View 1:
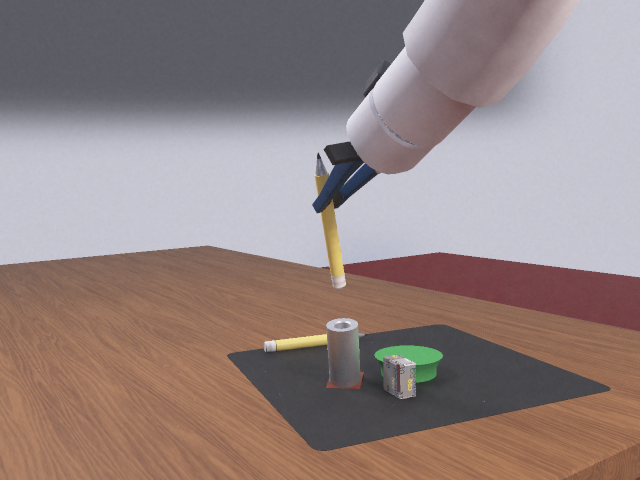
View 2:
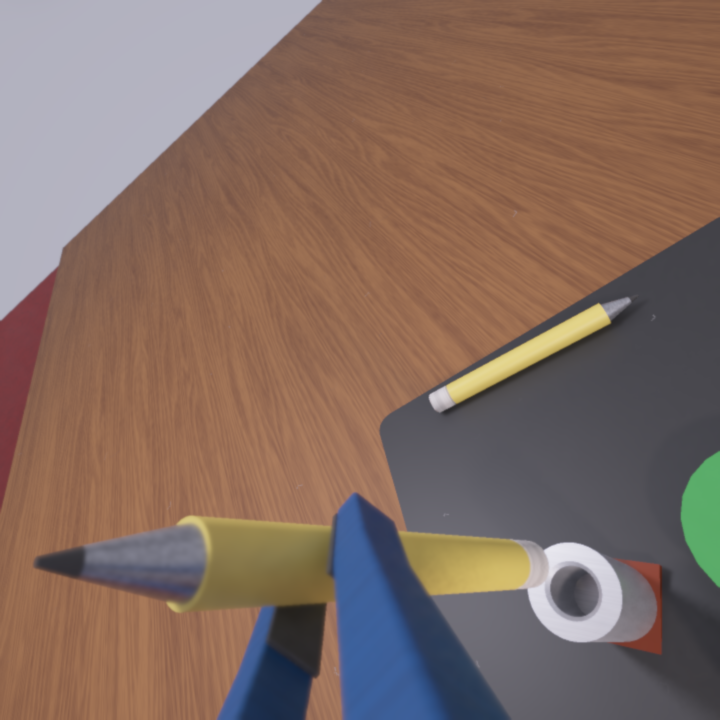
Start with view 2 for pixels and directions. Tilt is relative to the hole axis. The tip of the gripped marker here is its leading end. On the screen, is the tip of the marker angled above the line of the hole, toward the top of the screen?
Yes
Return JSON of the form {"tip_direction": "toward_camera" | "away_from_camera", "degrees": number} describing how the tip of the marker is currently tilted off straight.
{"tip_direction": "toward_camera", "degrees": 4}
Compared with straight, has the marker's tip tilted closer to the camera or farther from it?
Closer to the camera.
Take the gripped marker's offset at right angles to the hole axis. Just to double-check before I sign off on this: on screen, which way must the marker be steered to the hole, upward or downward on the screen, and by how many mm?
Downward, 4.1 mm
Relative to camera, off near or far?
Far
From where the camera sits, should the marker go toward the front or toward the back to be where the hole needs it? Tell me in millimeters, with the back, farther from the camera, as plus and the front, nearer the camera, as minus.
-1.4 mm
